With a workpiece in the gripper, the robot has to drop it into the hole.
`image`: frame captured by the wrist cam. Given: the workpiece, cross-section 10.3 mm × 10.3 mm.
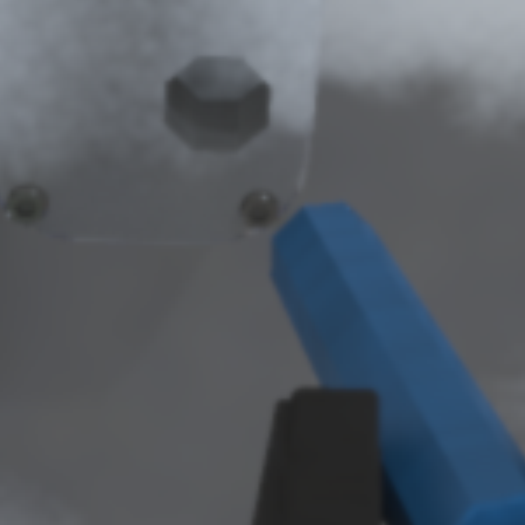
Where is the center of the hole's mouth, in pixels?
(217, 104)

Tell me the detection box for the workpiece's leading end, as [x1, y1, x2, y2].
[269, 200, 369, 297]

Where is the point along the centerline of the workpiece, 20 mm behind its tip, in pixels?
(380, 356)

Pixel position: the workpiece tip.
(320, 249)

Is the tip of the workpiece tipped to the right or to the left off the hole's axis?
left

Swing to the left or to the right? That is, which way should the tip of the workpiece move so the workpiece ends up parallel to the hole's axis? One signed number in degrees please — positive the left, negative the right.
-13

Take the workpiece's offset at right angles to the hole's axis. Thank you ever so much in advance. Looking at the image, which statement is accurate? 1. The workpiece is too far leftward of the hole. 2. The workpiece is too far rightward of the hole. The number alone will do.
2

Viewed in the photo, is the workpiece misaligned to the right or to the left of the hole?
Right

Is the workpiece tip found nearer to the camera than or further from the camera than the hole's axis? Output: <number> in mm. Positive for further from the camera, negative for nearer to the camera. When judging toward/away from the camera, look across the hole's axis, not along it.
7

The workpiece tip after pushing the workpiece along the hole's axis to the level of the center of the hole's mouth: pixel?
(312, 155)

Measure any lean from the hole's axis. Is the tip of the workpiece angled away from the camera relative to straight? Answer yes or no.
yes

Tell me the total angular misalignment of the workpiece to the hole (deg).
13
